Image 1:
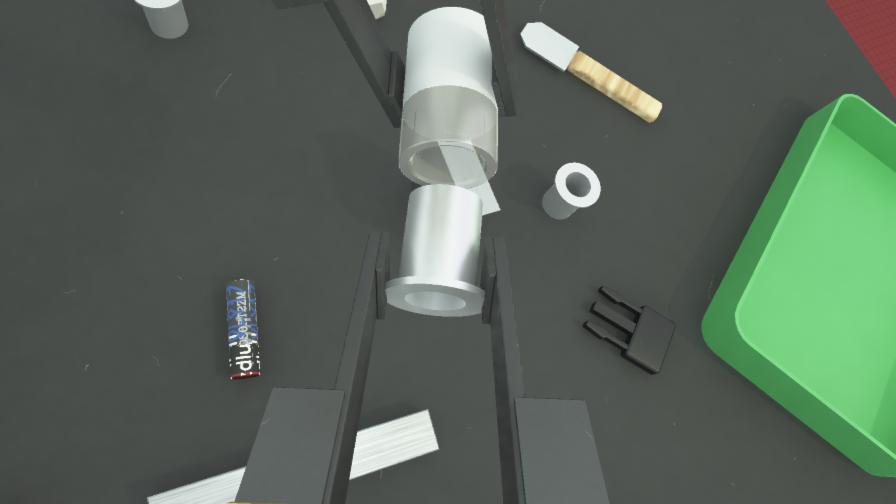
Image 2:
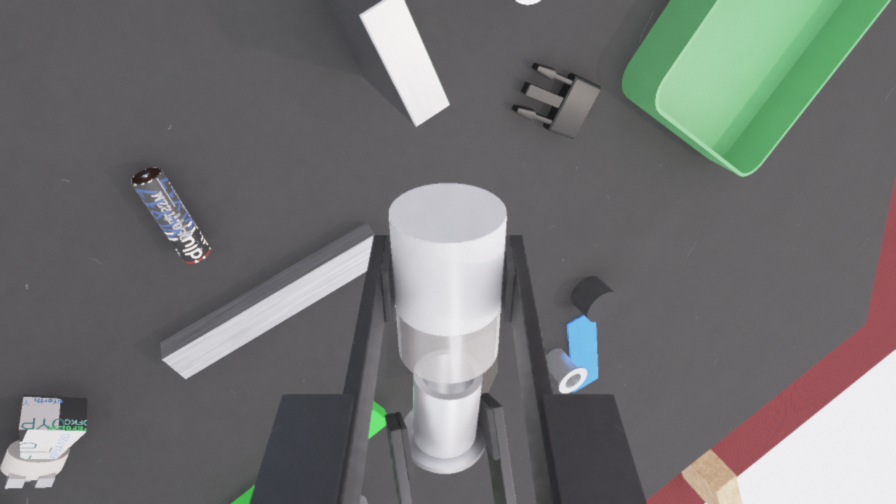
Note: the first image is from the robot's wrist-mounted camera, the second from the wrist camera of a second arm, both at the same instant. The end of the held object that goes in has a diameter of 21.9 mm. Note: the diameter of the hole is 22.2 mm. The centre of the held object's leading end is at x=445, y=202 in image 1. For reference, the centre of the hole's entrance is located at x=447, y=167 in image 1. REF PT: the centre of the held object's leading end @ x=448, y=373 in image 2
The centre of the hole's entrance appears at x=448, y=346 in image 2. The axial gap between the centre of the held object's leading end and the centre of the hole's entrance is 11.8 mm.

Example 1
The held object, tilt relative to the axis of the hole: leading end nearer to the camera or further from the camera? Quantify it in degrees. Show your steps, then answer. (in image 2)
Leading end at x=448, y=373
30 mm back along its center line: x=443, y=435
If it were straight, that would be at x=448, y=433
The difference has a component of 1.5 px nearer to the camera
At about 2.42 px/mm, that's 1.5 / 2.42 = 0.6 mm
Its back end leans asin(0.6 / 30) = 1° that way, so its leading end points further from the camera
=> further, 1°

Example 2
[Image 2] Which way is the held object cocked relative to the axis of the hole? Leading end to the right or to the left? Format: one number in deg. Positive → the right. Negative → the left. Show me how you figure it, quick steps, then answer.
Leading end at x=448, y=373
30 mm back along its center line: x=443, y=435
If it were straight, that would be at x=448, y=433
The difference has a component of 4.8 px to the left
At about 2.88 px/mm, that's 4.8 / 2.88 = 1.7 mm
Its back end leans asin(1.7 / 30) = 3° that way, so its leading end points to the right
=> 3

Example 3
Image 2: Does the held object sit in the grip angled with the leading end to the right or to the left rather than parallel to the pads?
right
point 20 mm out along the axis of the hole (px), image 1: x=445, y=227
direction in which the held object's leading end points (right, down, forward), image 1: [0.09, -0.92, 0.37]
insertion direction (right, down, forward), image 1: [0.04, -0.93, 0.37]
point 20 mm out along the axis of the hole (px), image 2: x=448, y=391
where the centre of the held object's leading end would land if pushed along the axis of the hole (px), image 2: x=447, y=346
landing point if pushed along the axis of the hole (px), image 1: x=447, y=167
